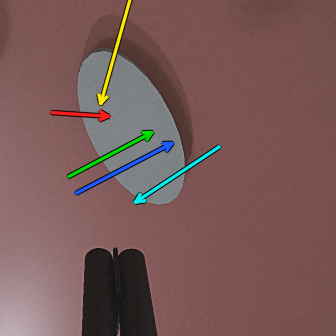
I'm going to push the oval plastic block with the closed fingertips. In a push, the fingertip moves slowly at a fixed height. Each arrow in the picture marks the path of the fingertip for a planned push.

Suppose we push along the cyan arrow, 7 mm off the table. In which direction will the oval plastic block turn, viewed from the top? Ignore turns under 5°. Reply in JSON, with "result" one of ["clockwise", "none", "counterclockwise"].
{"result": "clockwise"}
